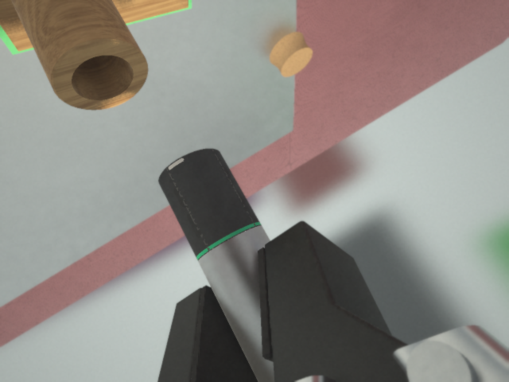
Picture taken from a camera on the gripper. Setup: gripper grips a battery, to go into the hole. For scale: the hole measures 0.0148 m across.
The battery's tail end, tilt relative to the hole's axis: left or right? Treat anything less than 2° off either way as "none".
none

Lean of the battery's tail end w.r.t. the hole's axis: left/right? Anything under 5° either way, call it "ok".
ok

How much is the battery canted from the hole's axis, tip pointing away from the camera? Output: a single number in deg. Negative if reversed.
-1

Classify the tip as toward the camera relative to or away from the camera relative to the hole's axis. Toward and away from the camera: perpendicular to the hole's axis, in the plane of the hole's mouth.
Toward

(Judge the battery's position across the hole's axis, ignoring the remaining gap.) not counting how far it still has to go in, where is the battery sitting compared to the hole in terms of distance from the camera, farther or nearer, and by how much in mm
nearer, 5.5 mm

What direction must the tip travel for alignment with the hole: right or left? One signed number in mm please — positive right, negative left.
-7.5

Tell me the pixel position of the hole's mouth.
[104, 79]

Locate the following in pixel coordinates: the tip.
[189, 167]

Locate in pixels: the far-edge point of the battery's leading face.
[194, 178]

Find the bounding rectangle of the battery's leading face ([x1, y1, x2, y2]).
[157, 146, 219, 185]

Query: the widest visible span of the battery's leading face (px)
68

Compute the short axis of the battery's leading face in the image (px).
26

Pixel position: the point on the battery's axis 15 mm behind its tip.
[222, 228]

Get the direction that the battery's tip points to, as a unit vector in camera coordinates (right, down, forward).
[-0.49, -0.84, 0.22]

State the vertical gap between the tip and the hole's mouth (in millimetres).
33.6

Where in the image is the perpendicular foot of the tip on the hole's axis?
[163, 191]

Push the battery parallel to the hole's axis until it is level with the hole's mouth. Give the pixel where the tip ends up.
[124, 51]

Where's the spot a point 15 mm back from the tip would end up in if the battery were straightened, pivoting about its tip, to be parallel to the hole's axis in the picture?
[224, 228]

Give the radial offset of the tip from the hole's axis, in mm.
9.3
